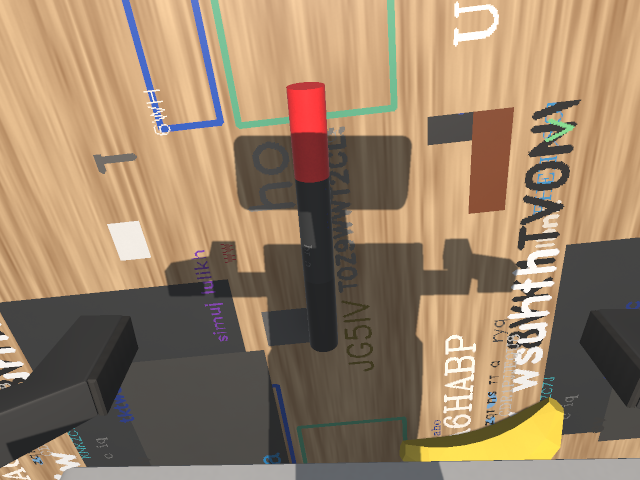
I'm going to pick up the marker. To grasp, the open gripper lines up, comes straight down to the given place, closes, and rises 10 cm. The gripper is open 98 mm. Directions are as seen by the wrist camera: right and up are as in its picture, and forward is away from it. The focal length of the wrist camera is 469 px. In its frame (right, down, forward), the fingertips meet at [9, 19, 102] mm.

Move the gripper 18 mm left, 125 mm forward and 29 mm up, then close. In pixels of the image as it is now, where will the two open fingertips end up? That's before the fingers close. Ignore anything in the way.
[200, 221] and [402, 219]

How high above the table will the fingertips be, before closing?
7 mm

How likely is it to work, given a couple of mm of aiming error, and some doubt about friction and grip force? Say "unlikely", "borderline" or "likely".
likely

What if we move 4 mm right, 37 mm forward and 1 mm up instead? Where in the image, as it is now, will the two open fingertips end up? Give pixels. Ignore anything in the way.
[198, 302] and [527, 298]
